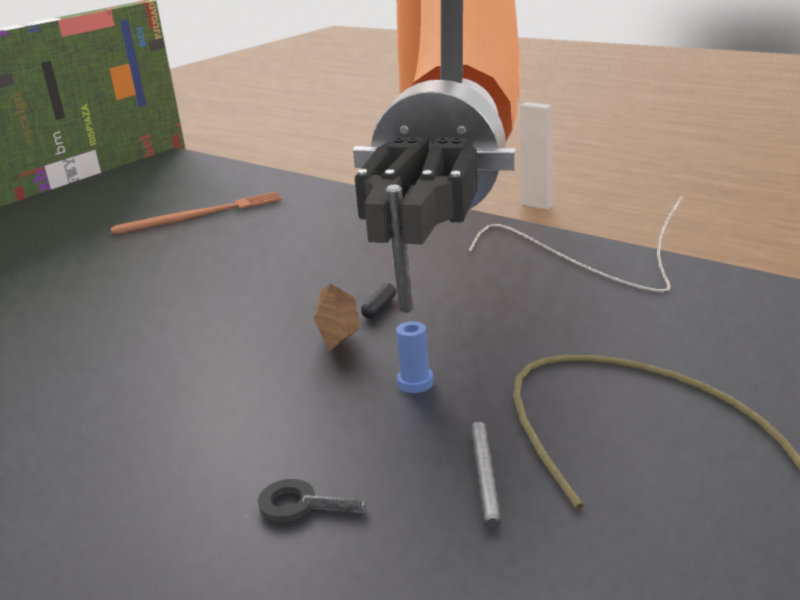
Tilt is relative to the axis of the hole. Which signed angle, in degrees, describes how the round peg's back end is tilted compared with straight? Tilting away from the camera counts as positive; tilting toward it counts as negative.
-2°

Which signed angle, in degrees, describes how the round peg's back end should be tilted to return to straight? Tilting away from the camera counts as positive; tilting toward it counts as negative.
+2°

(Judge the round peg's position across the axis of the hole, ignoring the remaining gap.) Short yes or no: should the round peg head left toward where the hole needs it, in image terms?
No
